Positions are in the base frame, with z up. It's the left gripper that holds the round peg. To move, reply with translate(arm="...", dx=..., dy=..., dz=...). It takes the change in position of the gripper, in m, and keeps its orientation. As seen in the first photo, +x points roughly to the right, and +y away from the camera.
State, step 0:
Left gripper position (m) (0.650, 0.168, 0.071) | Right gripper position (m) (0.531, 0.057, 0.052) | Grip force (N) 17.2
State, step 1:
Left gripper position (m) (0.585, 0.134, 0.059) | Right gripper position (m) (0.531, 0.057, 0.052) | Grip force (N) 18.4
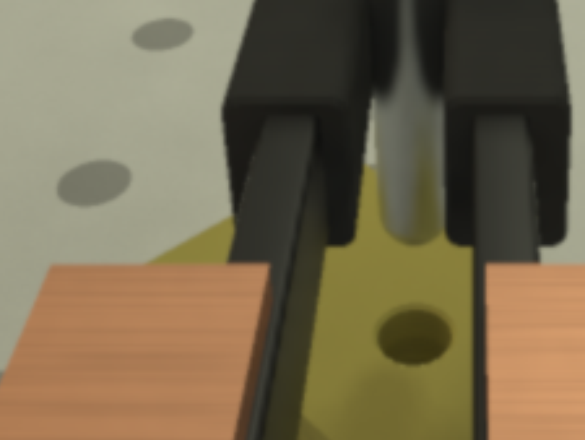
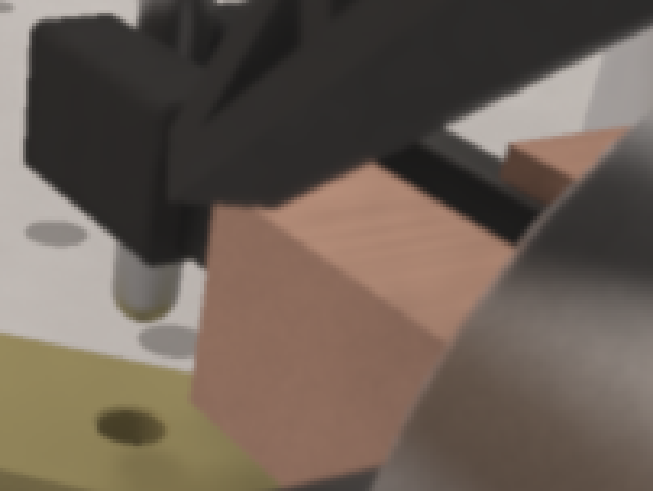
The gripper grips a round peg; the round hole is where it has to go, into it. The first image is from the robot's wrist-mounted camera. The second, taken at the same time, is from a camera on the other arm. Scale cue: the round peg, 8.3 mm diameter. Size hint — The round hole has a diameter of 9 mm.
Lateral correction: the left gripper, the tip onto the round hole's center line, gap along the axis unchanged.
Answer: translate(arm="left", dx=-0.001, dy=-0.001, dz=0.000)
